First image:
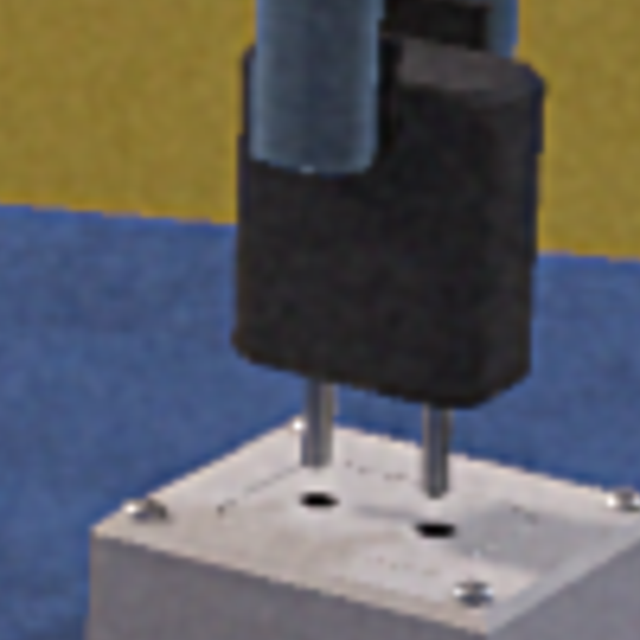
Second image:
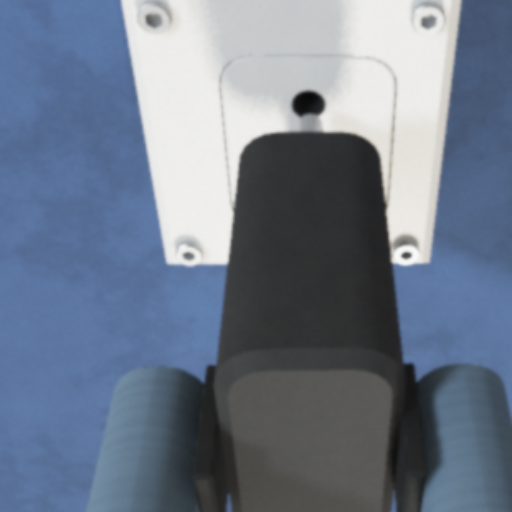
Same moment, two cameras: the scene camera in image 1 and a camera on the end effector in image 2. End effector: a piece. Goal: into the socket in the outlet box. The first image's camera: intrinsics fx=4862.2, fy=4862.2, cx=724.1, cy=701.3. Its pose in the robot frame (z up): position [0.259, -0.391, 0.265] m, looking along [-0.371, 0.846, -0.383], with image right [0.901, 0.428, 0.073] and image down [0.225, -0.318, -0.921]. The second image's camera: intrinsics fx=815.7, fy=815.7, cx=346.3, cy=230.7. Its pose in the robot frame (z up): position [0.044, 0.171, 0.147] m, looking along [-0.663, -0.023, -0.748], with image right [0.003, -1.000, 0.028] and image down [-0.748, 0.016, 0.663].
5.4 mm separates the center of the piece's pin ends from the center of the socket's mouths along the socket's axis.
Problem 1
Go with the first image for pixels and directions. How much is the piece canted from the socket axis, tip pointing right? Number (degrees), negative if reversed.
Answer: 0
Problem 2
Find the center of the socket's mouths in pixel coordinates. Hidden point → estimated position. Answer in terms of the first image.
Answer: (376, 515)
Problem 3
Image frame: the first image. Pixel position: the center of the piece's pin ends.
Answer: (375, 479)
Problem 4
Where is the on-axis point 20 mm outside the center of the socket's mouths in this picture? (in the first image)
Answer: (382, 380)
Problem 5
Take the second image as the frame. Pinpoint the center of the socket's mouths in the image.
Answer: (309, 148)
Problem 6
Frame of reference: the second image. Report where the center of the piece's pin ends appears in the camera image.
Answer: (310, 167)
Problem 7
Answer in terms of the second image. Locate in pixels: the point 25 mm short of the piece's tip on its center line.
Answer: (311, 263)
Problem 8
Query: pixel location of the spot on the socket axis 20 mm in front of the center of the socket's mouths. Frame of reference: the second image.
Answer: (308, 219)
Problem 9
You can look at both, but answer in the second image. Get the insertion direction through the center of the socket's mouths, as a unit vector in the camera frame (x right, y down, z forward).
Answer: [-0.03, -0.66, 0.75]
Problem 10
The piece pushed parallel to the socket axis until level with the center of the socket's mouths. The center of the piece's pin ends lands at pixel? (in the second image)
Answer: (311, 149)
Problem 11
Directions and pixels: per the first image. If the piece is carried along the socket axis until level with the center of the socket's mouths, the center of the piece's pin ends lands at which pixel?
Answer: (373, 515)
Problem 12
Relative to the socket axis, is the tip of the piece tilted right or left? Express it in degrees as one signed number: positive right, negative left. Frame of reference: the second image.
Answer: 0
